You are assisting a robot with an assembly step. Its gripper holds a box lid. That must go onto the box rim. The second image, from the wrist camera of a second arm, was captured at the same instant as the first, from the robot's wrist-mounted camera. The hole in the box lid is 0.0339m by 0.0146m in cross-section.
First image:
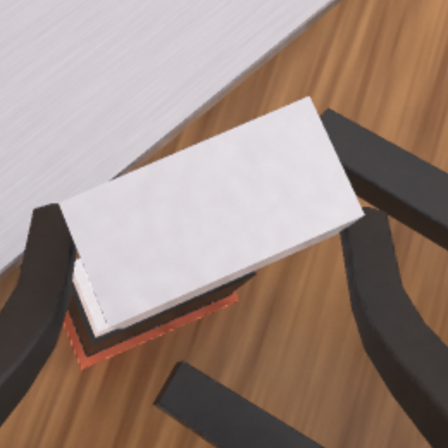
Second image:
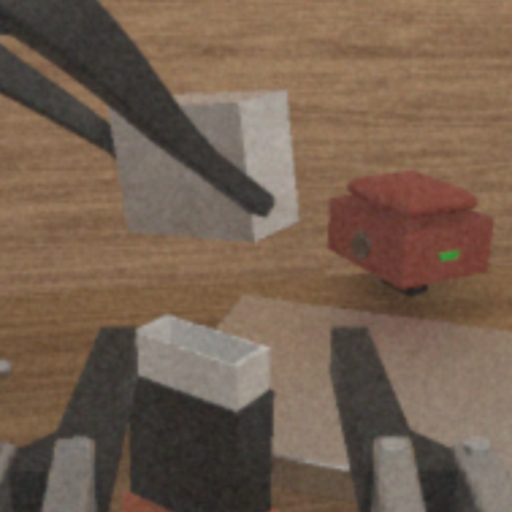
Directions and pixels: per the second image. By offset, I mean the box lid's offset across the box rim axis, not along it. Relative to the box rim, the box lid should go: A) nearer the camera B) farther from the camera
B

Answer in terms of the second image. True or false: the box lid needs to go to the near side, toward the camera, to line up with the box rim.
False

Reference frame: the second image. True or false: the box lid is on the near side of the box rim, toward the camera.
True

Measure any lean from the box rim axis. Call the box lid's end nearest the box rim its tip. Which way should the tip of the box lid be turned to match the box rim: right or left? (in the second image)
Left

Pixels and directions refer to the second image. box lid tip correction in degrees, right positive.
-8

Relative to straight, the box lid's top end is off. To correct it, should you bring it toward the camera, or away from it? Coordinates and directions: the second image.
toward

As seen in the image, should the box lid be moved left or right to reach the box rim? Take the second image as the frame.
Left
